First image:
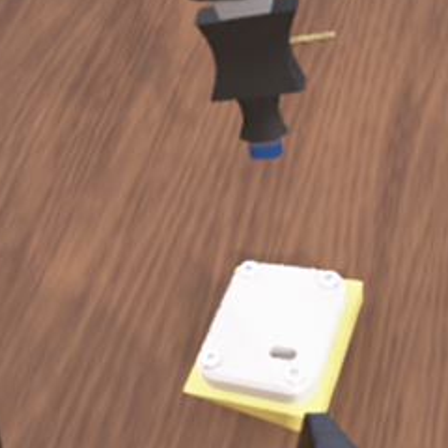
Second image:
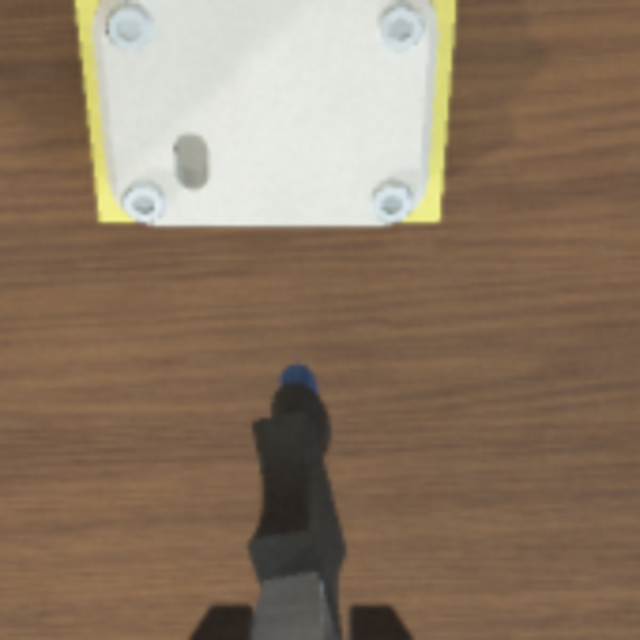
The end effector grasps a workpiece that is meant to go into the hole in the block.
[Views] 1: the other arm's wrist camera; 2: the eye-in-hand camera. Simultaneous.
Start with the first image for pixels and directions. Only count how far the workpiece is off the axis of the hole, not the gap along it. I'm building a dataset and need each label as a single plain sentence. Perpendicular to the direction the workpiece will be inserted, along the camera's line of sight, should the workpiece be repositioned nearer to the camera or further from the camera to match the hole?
It should be repositioned nearer to the camera.
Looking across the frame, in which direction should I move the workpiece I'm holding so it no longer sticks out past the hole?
To the left.
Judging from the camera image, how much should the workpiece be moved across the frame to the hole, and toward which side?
4.0 mm toward the left
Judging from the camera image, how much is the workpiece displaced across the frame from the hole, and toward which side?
4.0 mm toward the right
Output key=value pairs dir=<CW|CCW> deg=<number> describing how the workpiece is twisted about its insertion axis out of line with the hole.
dir=CCW deg=12
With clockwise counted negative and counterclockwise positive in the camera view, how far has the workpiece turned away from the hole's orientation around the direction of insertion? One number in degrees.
+12°
